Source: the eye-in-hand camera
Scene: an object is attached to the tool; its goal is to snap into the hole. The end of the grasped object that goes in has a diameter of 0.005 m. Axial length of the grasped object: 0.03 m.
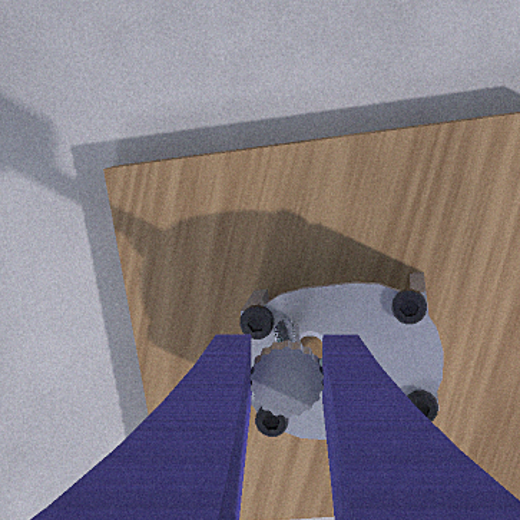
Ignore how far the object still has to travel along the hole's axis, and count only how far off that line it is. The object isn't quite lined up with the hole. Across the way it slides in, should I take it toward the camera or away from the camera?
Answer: away
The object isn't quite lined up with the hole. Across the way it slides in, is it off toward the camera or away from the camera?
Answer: toward
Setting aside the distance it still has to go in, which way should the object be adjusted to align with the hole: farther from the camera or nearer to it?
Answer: Farther
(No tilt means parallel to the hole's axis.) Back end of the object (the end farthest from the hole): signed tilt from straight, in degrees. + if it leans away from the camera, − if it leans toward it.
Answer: -3°
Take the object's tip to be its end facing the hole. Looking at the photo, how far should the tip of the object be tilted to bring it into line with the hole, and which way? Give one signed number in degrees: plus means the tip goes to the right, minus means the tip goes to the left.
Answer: 7°
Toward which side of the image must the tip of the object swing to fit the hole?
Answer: Right
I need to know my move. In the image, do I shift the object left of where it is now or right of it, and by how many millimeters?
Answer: Right of it, 5.7 mm
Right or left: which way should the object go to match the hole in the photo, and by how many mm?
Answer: Right, 5.7 mm
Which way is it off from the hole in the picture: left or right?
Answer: Left
